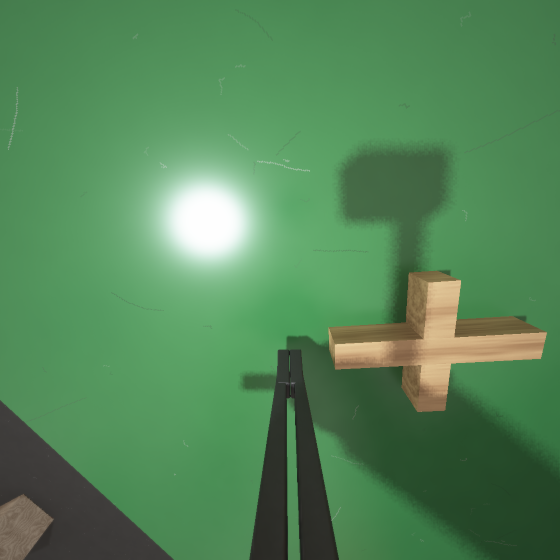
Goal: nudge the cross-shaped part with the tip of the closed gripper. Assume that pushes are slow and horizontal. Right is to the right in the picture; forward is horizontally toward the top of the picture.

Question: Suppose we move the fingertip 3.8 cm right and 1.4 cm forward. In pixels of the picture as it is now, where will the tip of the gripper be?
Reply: [359, 334]

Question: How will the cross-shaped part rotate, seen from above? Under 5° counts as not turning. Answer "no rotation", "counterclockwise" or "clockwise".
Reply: clockwise
